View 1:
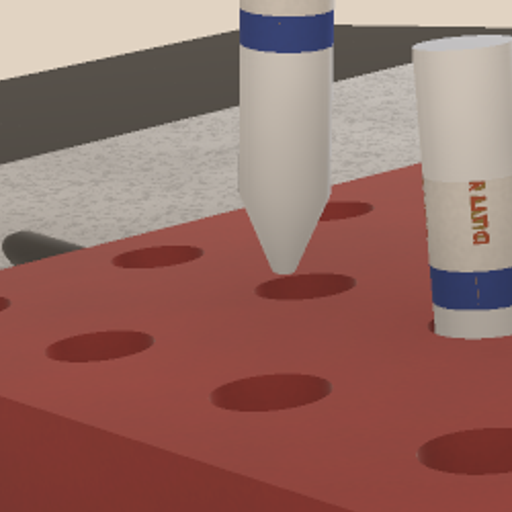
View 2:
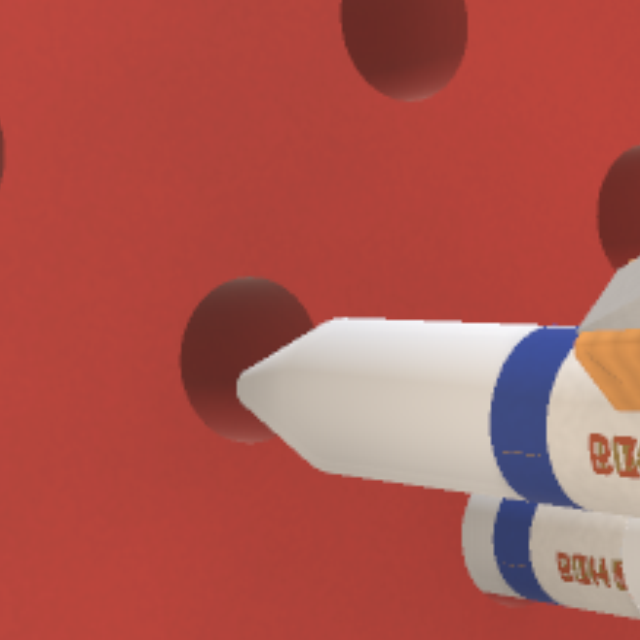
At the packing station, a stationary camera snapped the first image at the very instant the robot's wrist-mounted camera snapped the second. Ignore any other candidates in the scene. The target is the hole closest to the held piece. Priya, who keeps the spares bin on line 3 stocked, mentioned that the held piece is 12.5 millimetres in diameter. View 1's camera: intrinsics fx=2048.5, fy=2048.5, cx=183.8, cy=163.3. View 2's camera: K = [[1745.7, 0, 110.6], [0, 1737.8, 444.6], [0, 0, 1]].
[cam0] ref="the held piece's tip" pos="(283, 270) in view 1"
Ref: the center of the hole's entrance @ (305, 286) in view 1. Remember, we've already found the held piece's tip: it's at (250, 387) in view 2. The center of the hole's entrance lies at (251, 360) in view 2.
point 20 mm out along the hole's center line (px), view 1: (291, 145)
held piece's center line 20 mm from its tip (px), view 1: (285, 130)
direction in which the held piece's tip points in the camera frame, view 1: [0.00, 0.96, 0.27]
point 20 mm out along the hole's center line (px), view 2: (395, 360)
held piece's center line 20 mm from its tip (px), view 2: (423, 403)
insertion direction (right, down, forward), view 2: [-0.48, -0.04, 0.88]
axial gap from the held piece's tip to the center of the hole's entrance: 0.003 m
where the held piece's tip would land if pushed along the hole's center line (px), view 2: (232, 387)
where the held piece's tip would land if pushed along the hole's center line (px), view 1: (285, 290)

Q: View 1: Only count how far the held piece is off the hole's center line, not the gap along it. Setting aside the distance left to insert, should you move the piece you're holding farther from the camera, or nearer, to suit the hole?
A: Farther

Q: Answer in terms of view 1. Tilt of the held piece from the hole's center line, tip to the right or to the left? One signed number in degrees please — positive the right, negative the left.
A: -6

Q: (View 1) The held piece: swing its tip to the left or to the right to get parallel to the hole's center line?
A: right

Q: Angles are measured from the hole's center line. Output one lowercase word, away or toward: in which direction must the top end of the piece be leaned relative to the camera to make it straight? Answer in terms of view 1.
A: away

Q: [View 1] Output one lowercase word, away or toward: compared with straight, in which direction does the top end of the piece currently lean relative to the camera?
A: toward

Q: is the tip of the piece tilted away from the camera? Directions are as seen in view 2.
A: no

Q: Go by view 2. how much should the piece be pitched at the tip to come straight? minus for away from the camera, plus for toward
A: -8°
